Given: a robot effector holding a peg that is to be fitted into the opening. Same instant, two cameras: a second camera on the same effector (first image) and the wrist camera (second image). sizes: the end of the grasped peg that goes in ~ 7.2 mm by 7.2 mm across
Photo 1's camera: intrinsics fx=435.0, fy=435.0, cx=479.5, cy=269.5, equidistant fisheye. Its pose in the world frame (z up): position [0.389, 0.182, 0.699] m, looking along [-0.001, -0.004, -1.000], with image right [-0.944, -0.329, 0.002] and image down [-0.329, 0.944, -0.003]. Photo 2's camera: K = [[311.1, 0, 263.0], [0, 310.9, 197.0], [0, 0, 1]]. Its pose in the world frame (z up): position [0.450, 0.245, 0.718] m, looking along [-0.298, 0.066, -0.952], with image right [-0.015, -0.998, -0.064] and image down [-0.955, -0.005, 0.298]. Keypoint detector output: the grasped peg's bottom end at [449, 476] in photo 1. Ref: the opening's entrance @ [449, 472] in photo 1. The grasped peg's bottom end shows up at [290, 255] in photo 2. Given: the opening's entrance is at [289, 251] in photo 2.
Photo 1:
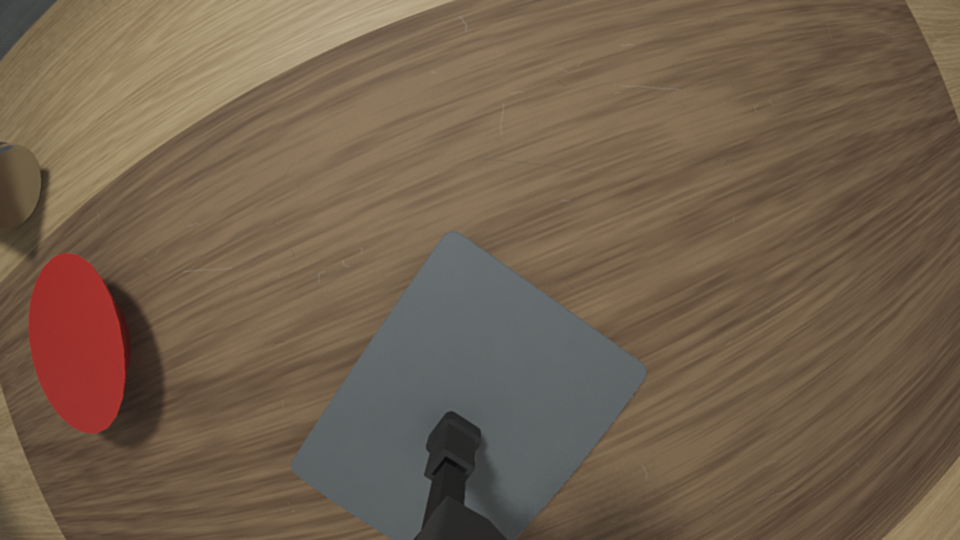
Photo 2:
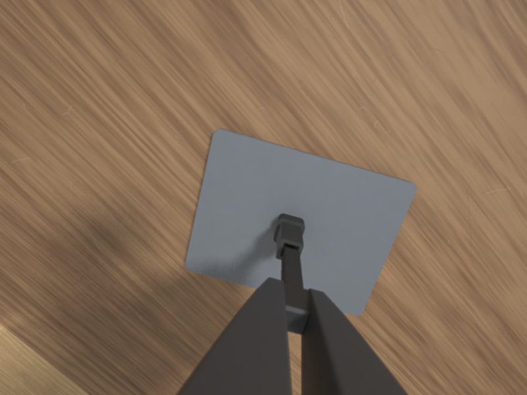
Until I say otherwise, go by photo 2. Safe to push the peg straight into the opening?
Yes. It's lined up and straight, so push it straight in.
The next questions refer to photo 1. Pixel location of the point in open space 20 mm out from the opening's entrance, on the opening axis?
[444, 504]
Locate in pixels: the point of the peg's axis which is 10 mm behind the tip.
[446, 492]
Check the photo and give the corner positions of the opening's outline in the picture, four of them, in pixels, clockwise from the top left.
[445, 455], [467, 469], [452, 487], [431, 474]
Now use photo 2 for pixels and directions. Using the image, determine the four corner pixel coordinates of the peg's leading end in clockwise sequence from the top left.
[285, 246], [299, 250], [295, 263], [281, 259]
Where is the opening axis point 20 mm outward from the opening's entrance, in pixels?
[290, 272]
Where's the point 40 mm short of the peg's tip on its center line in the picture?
[292, 306]
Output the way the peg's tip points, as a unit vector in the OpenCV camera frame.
[0.06, -0.30, 0.95]
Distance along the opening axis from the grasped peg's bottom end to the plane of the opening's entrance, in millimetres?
3.5 mm
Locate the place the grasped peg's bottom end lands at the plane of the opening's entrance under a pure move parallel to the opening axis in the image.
[290, 251]
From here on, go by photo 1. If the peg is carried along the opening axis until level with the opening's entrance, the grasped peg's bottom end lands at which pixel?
[449, 471]
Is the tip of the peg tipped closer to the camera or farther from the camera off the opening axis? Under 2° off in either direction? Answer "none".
none
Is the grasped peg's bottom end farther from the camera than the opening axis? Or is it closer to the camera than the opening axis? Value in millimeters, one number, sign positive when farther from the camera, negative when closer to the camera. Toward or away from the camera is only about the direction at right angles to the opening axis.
-0.3
